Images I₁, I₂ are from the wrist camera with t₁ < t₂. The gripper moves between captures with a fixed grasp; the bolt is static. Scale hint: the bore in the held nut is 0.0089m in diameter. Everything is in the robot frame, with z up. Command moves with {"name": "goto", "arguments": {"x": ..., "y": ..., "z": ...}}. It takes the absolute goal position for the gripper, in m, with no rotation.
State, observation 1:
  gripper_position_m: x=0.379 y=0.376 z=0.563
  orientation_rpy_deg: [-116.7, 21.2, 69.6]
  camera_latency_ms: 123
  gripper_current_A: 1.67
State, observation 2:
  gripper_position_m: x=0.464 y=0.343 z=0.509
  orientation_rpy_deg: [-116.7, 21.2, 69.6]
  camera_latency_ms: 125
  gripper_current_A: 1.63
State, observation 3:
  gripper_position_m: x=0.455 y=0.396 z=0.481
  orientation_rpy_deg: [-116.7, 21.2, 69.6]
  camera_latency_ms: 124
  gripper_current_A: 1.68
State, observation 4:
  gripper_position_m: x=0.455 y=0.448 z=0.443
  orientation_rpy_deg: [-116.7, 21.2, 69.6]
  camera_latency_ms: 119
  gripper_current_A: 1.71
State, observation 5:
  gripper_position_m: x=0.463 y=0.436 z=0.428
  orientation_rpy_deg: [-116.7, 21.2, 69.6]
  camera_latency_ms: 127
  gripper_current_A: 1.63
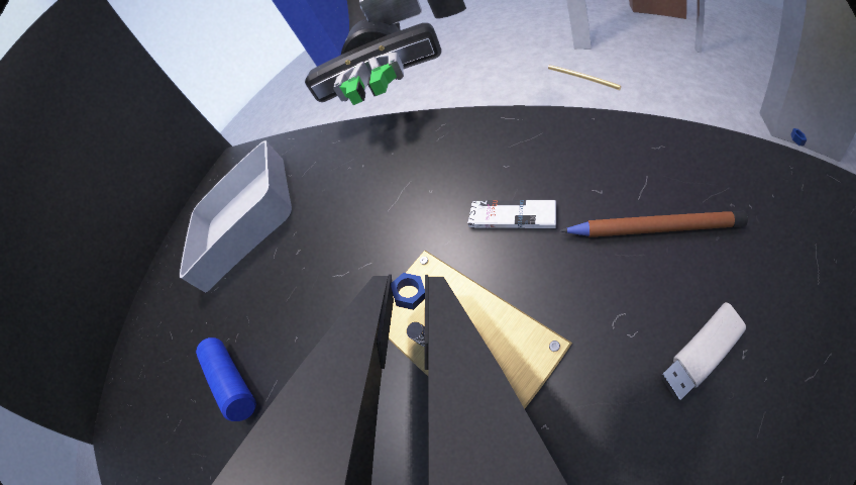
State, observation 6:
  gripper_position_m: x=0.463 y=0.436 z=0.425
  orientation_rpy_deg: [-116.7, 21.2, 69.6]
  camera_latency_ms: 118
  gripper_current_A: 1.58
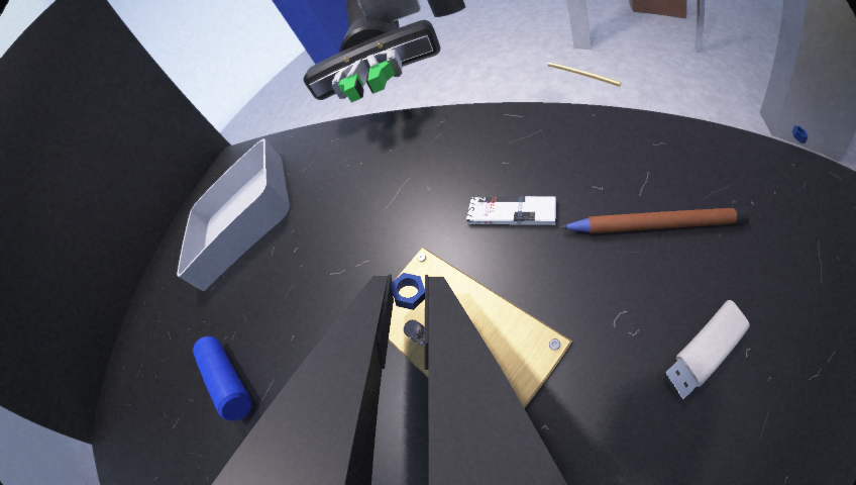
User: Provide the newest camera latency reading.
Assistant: 118 ms
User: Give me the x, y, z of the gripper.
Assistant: x=0.463 y=0.436 z=0.425
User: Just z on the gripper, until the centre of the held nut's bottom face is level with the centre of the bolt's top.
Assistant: {"name": "goto", "arguments": {"x": 0.463, "y": 0.436, "z": 0.421}}
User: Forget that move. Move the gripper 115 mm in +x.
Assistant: {"name": "goto", "arguments": {"x": 0.578, "y": 0.436, "z": 0.425}}
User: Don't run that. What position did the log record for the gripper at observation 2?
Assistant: x=0.464 y=0.343 z=0.509
